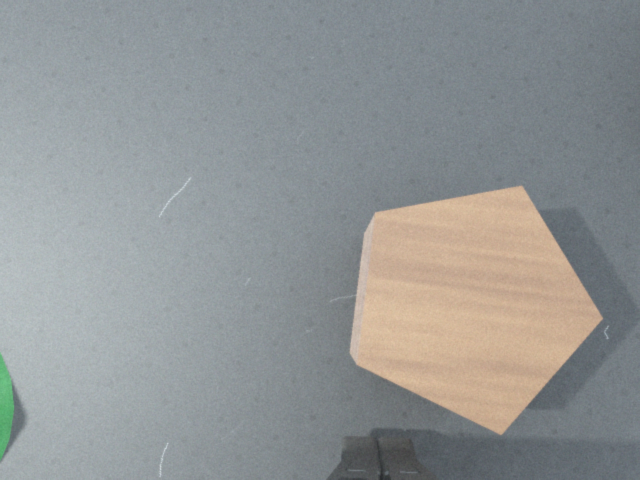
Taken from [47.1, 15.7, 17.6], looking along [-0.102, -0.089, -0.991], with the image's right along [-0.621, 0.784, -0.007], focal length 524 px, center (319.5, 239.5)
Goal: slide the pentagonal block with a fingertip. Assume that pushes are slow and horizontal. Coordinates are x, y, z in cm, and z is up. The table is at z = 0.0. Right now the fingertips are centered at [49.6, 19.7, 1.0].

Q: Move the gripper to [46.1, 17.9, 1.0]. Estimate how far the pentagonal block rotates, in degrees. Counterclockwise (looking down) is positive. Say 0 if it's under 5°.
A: -11

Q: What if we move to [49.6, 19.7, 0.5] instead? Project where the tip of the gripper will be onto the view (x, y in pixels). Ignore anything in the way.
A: [374, 454]
